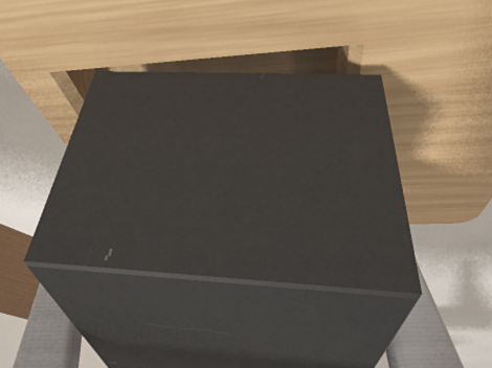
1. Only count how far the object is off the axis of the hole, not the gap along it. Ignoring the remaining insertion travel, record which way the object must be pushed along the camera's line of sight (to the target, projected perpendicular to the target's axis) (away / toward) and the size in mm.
Away, 1.8 mm
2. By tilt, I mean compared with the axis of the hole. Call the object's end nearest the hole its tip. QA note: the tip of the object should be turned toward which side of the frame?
Left
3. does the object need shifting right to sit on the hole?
no
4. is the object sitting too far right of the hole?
yes
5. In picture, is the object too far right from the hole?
Yes
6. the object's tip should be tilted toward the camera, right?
yes
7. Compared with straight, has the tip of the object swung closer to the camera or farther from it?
farther
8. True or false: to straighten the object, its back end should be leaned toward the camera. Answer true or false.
false
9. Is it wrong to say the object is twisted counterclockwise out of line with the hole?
Yes
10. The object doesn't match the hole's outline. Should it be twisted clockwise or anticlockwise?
anticlockwise
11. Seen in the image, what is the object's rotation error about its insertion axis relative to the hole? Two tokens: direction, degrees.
clockwise 5
